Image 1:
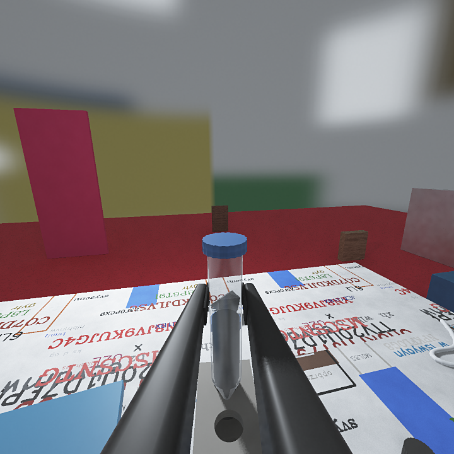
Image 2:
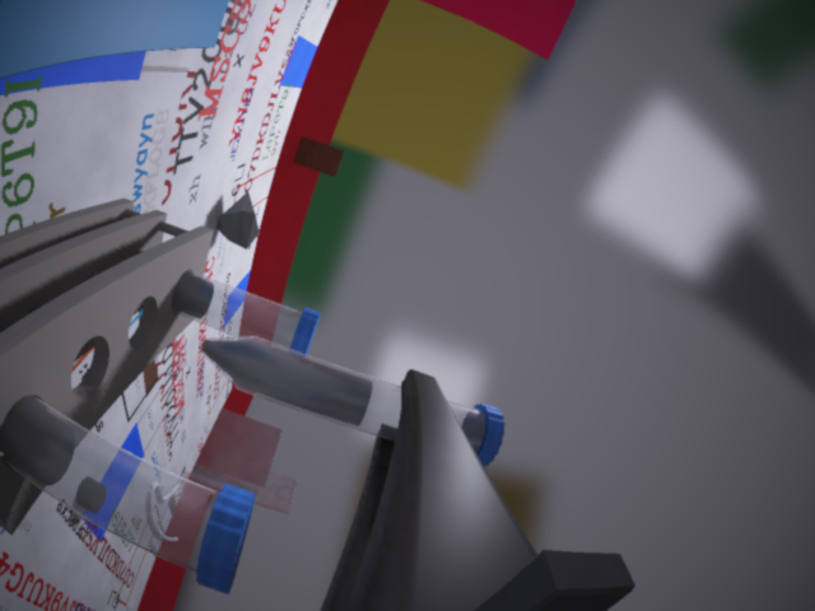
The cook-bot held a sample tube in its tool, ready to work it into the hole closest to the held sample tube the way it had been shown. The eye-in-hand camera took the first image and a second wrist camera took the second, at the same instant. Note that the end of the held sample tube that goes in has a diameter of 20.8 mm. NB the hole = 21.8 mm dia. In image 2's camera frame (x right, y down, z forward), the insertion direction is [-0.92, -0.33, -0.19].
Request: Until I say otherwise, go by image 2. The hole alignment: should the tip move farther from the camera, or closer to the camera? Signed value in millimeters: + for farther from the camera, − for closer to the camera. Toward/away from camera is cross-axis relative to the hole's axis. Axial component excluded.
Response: 1

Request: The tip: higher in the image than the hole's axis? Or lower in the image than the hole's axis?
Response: Higher

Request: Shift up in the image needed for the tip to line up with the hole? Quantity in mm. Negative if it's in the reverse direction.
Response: -1

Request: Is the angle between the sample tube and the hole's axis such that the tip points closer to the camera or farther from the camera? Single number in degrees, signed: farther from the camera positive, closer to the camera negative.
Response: 0

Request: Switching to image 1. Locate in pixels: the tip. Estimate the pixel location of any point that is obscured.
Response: (226, 396)

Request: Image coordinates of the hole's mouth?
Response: (228, 424)

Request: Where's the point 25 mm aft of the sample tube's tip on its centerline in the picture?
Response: (226, 367)

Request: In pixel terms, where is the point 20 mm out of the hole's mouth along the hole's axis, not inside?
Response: (228, 404)

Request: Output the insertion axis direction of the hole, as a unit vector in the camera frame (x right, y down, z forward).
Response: [0.01, 0.97, 0.25]

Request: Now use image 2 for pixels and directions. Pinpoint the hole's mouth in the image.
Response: (143, 322)

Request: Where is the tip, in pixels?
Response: (202, 344)

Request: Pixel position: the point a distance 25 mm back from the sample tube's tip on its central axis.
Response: (262, 368)

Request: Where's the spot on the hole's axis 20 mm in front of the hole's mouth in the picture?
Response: (185, 341)

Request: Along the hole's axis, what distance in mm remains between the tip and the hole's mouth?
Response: 27 mm

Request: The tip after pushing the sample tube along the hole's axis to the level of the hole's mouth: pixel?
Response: (143, 319)

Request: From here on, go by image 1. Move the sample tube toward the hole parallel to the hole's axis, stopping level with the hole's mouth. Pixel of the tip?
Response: (227, 424)
